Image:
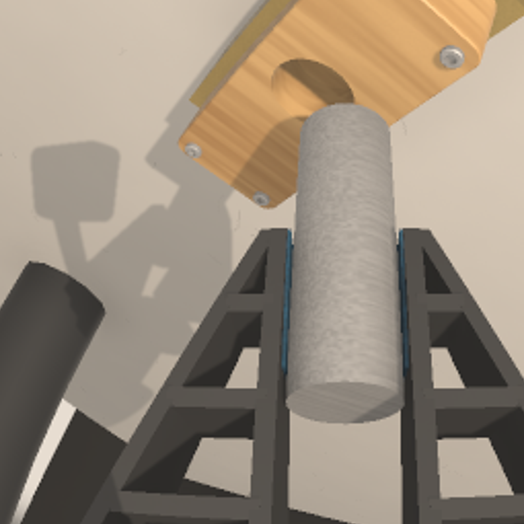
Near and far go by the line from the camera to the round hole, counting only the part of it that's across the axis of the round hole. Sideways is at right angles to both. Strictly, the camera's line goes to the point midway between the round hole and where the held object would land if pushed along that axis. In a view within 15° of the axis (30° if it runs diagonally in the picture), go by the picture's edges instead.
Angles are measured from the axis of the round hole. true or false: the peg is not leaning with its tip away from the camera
false
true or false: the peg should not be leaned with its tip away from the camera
true
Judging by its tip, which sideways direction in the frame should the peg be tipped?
Right
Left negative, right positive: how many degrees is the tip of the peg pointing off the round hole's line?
-17°
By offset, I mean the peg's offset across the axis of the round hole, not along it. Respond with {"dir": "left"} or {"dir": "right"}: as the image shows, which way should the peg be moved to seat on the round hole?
{"dir": "left"}
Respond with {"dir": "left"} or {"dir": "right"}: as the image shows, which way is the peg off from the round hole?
{"dir": "right"}
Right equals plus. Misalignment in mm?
11 mm
